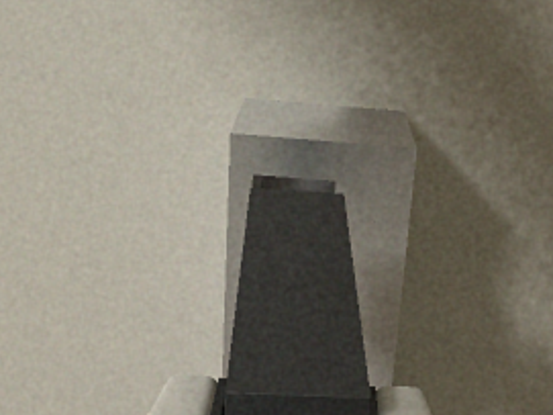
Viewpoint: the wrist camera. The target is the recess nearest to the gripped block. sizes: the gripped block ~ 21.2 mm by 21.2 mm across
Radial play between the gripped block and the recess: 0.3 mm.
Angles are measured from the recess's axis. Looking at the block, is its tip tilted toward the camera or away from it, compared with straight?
toward
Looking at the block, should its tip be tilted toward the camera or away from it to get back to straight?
away
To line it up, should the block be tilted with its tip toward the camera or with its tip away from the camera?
Tilt it 3° with its tip away from the camera.
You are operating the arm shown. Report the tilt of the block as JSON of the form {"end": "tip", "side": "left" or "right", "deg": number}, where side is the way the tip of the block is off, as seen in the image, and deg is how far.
{"end": "tip", "side": "left", "deg": 2}
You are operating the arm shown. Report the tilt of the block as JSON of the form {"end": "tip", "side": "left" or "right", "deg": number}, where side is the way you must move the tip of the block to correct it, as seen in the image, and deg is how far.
{"end": "tip", "side": "right", "deg": 2}
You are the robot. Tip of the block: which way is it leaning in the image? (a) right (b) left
b
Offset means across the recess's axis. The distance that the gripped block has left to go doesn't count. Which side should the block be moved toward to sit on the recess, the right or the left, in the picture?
left
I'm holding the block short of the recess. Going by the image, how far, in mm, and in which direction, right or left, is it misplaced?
1.1 mm, right
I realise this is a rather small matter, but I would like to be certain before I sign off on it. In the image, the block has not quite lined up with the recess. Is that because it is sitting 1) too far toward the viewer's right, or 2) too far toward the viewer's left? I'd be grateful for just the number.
1
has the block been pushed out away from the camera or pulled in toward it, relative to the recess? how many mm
pulled in toward the camera, 7.5 mm
